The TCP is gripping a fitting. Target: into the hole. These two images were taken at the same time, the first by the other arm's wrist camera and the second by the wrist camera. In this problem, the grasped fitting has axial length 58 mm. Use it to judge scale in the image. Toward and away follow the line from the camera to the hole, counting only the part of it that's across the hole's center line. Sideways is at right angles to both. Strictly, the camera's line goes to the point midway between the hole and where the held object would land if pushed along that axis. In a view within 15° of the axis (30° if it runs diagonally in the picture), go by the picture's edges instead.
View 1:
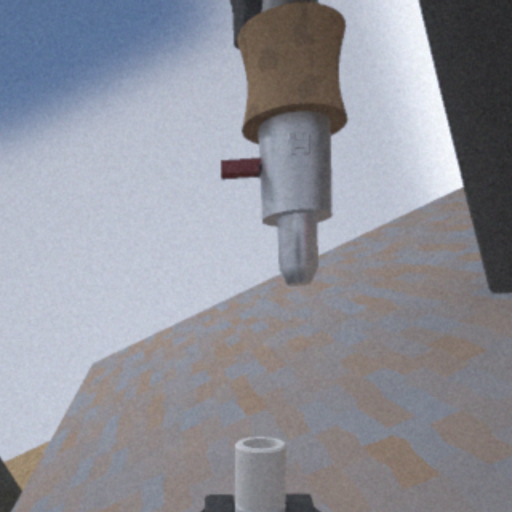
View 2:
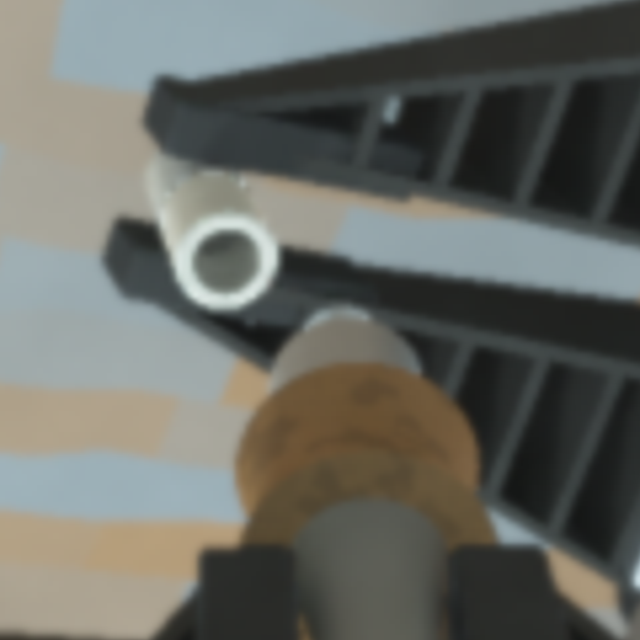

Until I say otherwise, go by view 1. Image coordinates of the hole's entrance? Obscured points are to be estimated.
(260, 443)
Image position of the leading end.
(299, 284)
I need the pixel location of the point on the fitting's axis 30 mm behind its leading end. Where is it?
(292, 82)
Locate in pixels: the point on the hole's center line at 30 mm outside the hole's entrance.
(262, 268)
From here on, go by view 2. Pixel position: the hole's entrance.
(227, 261)
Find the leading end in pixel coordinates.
(339, 331)
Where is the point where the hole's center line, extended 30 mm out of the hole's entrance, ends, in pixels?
(287, 403)
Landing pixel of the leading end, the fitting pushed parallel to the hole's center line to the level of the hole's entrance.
(276, 211)
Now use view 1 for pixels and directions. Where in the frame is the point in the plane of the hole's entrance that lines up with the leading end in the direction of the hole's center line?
(294, 447)
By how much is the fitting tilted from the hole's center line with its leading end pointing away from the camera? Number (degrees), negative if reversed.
-8
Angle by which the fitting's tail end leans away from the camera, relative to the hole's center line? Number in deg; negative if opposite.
8
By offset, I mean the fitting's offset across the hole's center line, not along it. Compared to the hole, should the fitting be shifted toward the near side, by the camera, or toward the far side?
Toward the far side, 2.4 mm.
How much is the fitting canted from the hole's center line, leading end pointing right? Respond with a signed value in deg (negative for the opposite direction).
3
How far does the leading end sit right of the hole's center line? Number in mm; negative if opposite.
6.0
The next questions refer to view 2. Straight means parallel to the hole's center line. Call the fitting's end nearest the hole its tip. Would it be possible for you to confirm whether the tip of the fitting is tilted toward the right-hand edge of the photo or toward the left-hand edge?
It is tilted toward the right-hand edge.
